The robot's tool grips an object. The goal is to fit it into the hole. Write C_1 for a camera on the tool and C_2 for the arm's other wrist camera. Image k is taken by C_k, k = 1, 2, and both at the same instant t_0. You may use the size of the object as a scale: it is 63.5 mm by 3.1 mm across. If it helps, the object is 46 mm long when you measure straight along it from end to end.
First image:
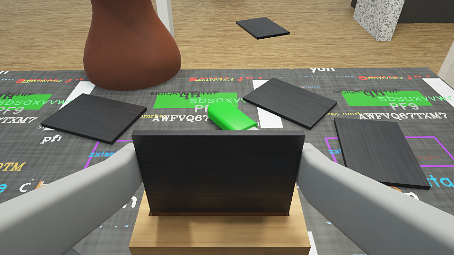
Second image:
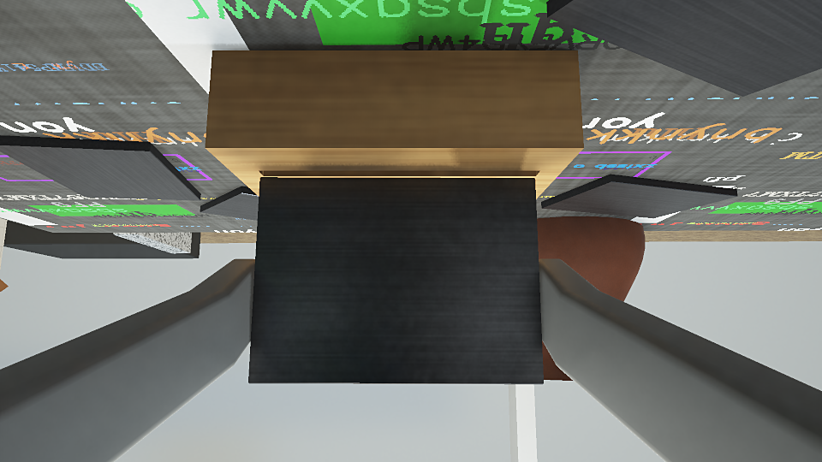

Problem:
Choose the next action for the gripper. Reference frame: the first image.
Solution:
It's lined up and straight, so slide it straight in.
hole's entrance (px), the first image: (219, 211)
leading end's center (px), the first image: (219, 209)
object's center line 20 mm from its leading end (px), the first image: (219, 180)
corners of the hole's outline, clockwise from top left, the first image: (150, 207), (287, 207), (289, 215), (148, 215)
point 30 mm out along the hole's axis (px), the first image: (217, 165)
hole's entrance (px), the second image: (399, 173)
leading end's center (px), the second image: (397, 179)
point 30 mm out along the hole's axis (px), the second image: (399, 302)
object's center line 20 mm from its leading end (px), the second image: (397, 264)
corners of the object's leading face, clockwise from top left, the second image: (259, 177), (535, 177), (532, 181), (263, 180)
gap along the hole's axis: 1.5 mm
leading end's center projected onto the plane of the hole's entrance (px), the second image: (397, 173)
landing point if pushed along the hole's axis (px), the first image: (220, 211)
